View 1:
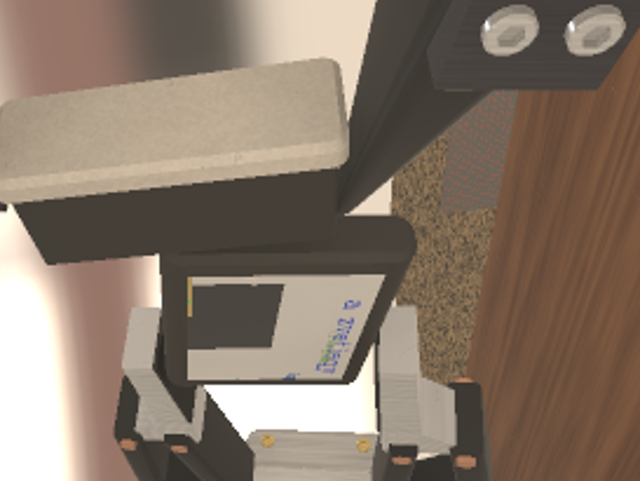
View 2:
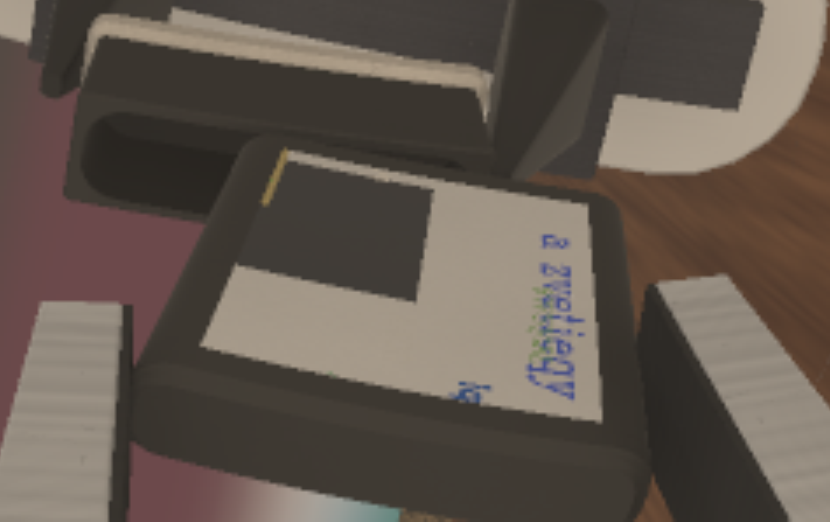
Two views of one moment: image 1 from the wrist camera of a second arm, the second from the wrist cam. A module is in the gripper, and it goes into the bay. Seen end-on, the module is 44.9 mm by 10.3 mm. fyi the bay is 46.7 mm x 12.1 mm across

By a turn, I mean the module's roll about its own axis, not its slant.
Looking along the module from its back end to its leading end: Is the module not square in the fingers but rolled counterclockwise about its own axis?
no
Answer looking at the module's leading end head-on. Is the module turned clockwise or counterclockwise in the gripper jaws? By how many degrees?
counterclockwise, 8 degrees
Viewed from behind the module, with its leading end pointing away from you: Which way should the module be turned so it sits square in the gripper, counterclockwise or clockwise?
counterclockwise
